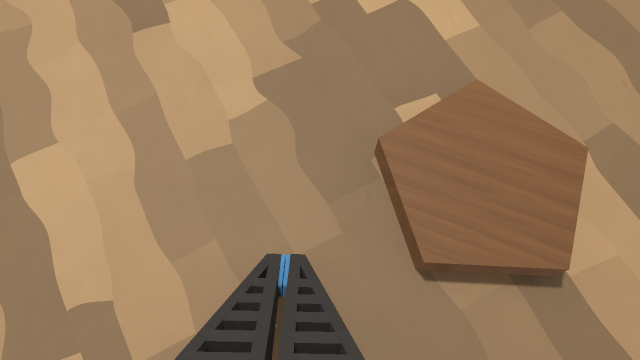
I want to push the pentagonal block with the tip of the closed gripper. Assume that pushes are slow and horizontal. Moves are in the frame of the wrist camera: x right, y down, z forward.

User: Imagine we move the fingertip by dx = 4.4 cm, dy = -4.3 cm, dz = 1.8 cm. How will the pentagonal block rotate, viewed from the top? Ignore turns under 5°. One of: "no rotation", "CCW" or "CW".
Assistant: CW
